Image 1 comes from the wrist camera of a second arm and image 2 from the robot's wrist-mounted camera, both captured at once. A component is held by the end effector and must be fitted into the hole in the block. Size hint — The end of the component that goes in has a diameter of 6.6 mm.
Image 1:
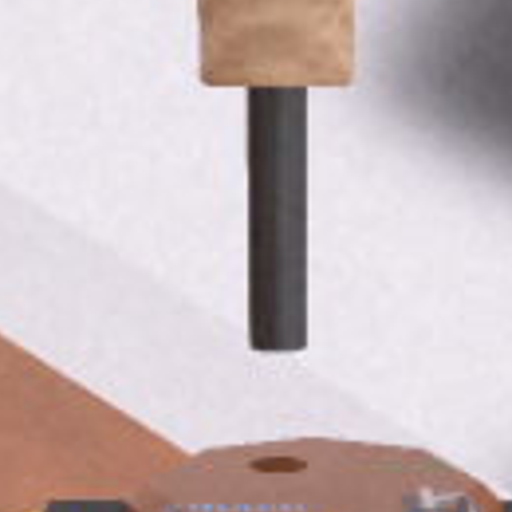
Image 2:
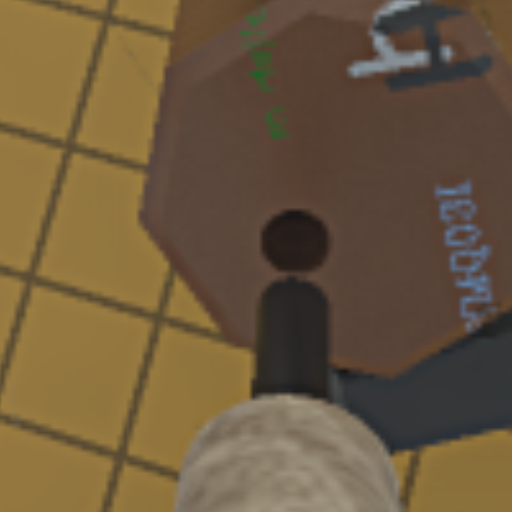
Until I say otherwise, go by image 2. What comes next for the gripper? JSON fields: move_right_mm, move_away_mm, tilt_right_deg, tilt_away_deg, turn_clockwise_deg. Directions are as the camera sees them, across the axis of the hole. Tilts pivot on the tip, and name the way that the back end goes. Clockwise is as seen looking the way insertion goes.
{"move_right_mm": 0.0, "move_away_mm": 0.0, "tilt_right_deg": 0, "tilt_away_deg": 0, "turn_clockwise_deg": 0}
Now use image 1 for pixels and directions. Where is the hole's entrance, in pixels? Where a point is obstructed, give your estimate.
[278, 465]
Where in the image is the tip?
[278, 346]
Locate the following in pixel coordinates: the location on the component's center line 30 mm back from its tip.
[276, 71]
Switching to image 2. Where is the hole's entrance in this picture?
[295, 242]
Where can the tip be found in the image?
[293, 311]
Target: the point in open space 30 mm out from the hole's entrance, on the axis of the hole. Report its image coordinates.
[291, 404]
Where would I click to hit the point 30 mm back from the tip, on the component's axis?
[288, 501]
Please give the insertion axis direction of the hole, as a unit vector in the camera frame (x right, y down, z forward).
[0.09, -0.23, 0.97]
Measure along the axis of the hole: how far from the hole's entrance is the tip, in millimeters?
14.0 mm
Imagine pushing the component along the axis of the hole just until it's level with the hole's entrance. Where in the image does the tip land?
[295, 242]
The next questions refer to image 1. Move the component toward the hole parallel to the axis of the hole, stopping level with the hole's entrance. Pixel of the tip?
[279, 465]
